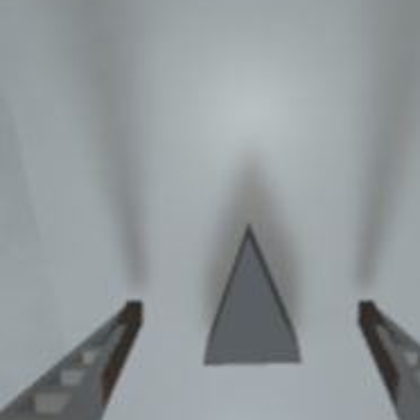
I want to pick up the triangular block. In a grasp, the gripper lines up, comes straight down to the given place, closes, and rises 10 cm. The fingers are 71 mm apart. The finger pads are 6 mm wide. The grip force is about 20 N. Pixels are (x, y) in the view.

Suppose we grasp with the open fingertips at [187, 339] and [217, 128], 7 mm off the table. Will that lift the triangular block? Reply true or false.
false
